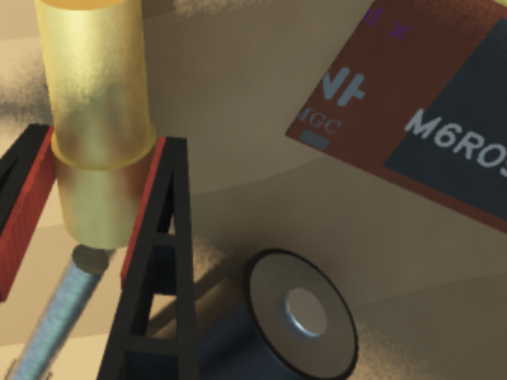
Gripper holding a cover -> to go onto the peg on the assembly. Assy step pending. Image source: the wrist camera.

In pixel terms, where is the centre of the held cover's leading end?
[112, 215]
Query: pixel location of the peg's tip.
[90, 258]
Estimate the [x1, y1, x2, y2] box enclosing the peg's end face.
[72, 243, 109, 274]
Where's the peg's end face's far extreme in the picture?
[97, 245]
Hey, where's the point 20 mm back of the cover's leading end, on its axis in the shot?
[103, 137]
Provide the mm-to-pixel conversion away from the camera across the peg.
3.6
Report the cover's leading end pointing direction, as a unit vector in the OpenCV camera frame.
[0.00, 0.78, 0.63]
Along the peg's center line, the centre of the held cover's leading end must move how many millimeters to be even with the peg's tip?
13 mm
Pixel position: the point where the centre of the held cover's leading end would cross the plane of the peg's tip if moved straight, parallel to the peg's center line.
[92, 254]
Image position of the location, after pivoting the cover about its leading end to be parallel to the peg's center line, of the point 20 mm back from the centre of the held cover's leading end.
[148, 148]
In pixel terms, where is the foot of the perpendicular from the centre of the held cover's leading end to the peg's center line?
[111, 220]
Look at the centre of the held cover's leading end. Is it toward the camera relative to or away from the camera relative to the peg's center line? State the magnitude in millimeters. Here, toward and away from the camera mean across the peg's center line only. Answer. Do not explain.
away, 1 mm
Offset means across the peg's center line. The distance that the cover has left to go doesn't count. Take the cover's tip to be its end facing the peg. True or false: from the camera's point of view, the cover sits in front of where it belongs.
False
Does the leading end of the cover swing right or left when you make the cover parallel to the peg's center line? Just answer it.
left
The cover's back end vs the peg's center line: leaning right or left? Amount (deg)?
left, 25°
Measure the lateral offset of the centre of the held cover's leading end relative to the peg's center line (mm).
1 mm
